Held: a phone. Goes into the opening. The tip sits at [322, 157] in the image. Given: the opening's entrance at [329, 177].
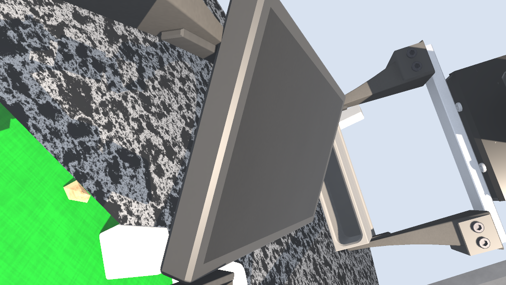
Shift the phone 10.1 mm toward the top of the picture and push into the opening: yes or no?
No. That move goes the wrong way. Turn the phone 33° anticlockwise, as seen from its rear end. Move the phone 10.1 mm toward the bottom of the picture. Then slide it straight in.
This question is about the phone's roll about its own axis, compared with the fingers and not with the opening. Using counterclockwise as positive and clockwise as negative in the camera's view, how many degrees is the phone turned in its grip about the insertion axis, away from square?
-12°
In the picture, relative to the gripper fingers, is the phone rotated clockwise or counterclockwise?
It's rotated clockwise.
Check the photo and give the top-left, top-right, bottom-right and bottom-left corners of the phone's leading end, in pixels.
[332, 95], [343, 97], [311, 219], [300, 216]
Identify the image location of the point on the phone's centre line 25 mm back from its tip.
[311, 154]
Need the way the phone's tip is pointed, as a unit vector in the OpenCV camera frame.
[0.34, 0.08, 0.94]
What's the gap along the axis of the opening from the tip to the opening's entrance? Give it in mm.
Unclear when looking along the axis: roughly 13 to 36 mm. A look from the side would help.
